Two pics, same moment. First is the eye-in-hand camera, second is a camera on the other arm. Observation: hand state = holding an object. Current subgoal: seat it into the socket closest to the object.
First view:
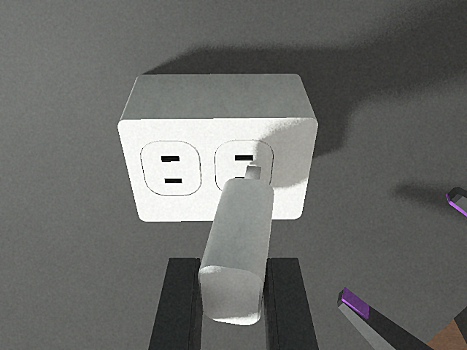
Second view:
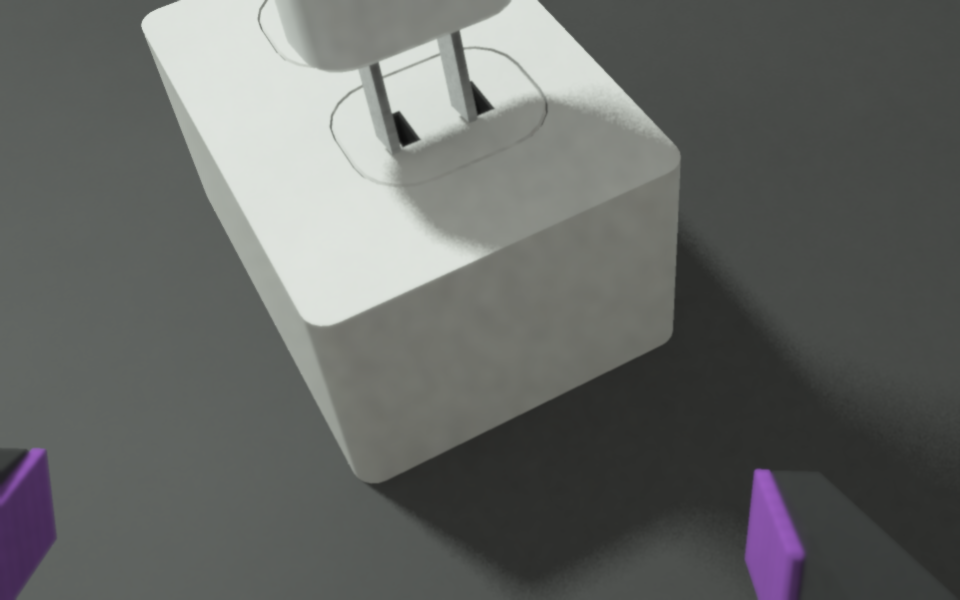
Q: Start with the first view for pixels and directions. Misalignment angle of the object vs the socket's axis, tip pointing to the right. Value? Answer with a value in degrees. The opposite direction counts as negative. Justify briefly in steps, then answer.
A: Tip at (253, 178)
50 mm back along its center line: (235, 269)
If it were straight, that would be at (264, 272)
The difference has a component of 27.9 px to the left
At about 2.89 px/mm, that's 27.9 / 2.89 = 9.7 mm
Its back end leans asin(9.7 / 50) = 11° that way, so its tip points to the right
=> 11
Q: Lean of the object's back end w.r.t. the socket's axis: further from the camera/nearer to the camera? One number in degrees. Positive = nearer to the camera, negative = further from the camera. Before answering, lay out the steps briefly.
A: If it were straight, the object would be seen about 41° from end-on
It's seen about 40° from end-on
Its back end leans 41 - 40 = 1° nearer to the camera, so its tip points further from the camera
=> 1
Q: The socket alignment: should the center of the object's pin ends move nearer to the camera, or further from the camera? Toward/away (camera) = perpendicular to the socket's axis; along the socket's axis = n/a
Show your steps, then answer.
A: The first view: tip at (253, 178), socket at (243, 169)
The second view: tip at (427, 129), socket at (438, 113)
Let g be the gap along the axis, d the offset away from the first view's camera, and s the offset to the right in the first view
s ≈ 4.1 mm
In the first view it looks 4.4 mm out along the axis: 0.64 g + 0.77 d - 0.02 s = 4.4
In the second view it looks -2.2 mm out along the axis: 0.75 g - 0.29 d - 0.59 s = -2.2
Solving: g = 1.9 mm, d = 4.2 mm
=> nearer
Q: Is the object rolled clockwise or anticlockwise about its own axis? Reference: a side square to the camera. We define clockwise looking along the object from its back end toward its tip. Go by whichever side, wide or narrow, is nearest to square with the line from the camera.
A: anticlockwise
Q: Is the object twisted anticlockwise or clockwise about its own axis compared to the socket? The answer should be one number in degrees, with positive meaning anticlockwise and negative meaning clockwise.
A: 0
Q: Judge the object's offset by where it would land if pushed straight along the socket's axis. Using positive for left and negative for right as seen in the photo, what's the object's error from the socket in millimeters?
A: -4.1 mm
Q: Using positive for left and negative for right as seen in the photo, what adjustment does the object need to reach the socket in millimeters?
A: +4.1 mm
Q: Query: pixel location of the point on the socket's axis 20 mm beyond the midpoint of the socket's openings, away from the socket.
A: (246, 200)
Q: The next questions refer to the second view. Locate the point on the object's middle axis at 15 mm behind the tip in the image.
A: (406, 40)
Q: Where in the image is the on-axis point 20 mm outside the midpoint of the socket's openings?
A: (420, 7)
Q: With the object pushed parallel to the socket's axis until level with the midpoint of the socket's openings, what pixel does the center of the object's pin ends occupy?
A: (429, 139)
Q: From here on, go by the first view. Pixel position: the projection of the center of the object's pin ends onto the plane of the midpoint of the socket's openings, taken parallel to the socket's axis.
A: (253, 175)
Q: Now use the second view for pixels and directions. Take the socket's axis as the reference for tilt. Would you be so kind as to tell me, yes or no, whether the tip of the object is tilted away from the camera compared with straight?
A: No
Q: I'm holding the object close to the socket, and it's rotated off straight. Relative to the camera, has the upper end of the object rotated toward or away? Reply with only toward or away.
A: away
